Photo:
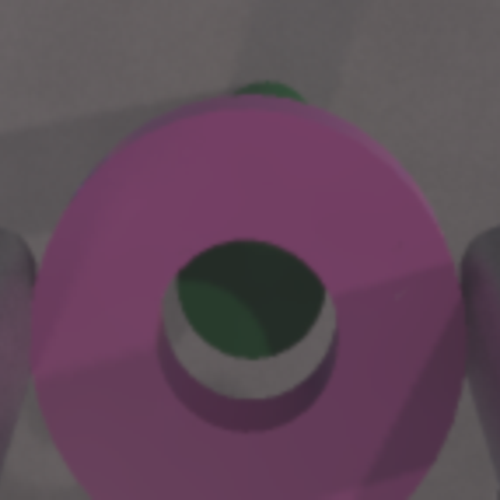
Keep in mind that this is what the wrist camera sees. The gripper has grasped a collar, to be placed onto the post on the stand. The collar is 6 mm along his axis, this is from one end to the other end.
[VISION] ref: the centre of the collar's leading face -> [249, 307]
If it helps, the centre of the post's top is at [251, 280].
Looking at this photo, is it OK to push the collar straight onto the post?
Yes. It's lined up and straight, so guide it straight on.

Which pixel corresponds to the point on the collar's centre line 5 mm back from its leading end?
[247, 329]

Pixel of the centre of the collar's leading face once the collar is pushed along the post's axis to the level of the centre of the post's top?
[252, 280]

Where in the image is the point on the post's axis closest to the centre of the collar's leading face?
[248, 307]

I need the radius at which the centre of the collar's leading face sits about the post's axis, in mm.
0.1
